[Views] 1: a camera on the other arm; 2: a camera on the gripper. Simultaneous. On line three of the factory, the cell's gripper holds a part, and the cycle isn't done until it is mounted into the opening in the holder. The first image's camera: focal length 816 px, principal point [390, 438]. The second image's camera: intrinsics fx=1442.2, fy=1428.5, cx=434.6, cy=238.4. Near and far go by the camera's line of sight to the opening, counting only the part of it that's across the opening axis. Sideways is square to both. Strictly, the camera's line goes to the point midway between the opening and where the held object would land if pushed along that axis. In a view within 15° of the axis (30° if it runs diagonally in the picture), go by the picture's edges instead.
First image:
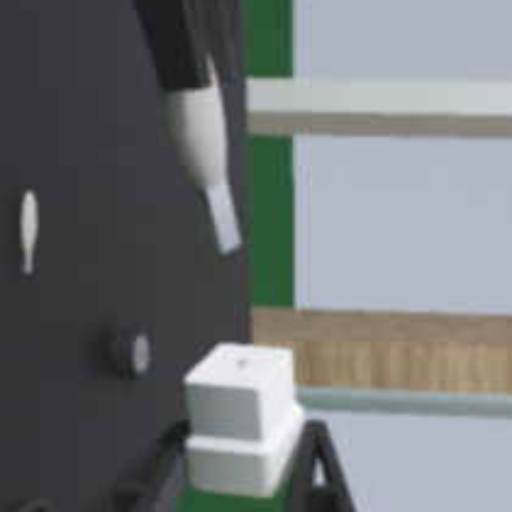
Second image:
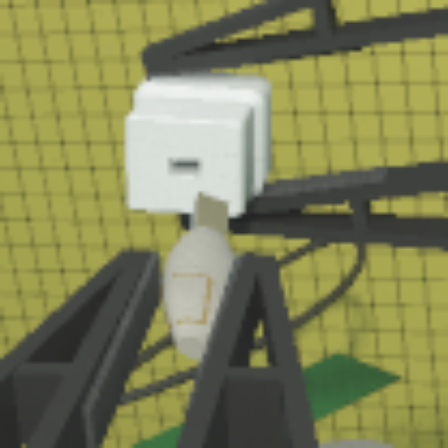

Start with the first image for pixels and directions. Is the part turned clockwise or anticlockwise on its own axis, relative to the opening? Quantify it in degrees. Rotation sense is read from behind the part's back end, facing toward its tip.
Unclear from this view: somewhere between 28.0 degrees clockwise and 9.0 degrees anticlockwise. A closer look or another angle would help.

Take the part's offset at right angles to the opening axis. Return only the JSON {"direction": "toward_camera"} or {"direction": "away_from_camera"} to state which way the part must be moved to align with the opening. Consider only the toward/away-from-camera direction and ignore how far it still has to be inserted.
{"direction": "away_from_camera"}

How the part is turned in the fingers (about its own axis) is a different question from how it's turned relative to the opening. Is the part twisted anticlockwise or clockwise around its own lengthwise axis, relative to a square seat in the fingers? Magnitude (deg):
Hard to tell from this view: probably between 52.0 degrees clockwise and 15.0 degrees clockwise. I'd look again from closer, or from another side.

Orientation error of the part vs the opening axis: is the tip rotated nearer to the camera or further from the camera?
further

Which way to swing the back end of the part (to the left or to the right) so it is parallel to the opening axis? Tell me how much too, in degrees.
7.5 degrees right
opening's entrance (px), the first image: [239, 363]
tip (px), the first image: [228, 248]
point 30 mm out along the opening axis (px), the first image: [222, 204]
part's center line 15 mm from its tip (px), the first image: [205, 157]
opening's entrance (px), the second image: [183, 167]
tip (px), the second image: [211, 202]
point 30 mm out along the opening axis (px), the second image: [141, 239]
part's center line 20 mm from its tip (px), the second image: [204, 272]
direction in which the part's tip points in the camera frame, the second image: [-0.09, -0.45, 0.89]
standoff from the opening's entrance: 24.9 mm
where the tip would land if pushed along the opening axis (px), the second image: [239, 146]
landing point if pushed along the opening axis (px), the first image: [242, 384]

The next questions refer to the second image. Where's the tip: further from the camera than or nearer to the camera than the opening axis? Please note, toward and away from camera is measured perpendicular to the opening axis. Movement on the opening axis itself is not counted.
nearer

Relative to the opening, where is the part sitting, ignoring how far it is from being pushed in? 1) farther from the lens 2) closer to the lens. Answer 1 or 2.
2

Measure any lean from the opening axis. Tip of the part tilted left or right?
Left

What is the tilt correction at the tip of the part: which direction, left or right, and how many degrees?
Right, 8.7°
